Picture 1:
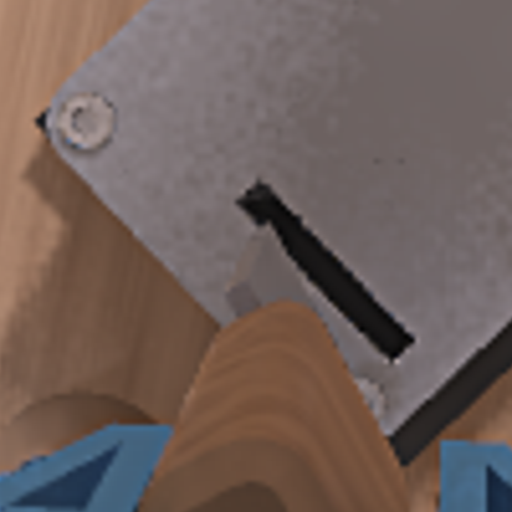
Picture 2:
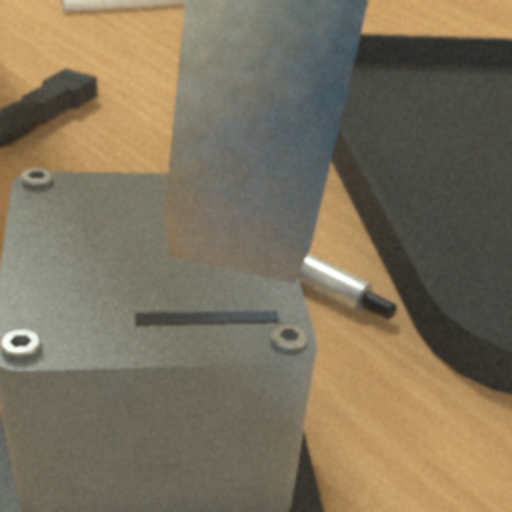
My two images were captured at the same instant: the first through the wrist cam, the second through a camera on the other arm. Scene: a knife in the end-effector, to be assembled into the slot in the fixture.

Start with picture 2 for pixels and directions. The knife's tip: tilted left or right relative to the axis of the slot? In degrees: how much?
left, 5°
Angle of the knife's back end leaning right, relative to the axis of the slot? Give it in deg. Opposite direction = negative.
5
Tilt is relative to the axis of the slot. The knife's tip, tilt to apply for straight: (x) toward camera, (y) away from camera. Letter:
y
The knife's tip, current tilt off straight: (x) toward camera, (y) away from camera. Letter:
x
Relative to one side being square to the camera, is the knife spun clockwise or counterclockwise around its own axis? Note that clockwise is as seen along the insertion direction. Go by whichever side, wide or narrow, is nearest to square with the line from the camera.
clockwise
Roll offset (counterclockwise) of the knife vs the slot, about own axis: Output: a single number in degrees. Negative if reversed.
-16
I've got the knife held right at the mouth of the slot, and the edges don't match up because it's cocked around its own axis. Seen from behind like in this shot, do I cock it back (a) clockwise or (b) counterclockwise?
b
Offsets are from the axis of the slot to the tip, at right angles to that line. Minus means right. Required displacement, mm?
4 mm
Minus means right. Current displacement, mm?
-4 mm
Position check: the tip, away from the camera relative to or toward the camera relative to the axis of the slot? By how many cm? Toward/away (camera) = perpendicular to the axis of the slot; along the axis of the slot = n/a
toward, 0.3 cm
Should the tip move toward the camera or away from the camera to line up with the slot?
away
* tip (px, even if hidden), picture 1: [316, 319]
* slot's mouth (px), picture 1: [325, 271]
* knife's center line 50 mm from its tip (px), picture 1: [310, 381]
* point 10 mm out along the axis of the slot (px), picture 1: [317, 276]
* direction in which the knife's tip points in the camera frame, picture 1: [-0.01, 0.09, 1.00]
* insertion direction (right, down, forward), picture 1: [0.08, 0.13, 0.99]
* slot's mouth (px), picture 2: [208, 317]
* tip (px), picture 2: [232, 268]
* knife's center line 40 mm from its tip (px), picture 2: [271, 30]
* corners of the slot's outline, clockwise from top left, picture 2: [135, 311], [276, 309], [279, 322], [135, 325]
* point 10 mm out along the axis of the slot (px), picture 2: [209, 273]
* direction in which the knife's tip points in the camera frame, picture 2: [-0.19, 0.73, 0.66]
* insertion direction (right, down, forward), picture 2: [-0.11, 0.70, 0.70]
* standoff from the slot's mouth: 1.3 cm
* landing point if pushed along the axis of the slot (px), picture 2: [228, 327]
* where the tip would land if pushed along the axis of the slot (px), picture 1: [327, 310]
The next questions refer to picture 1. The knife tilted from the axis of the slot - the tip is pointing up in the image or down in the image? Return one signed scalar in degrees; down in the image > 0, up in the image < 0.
-2
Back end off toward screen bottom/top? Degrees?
Toward screen bottom, 2°
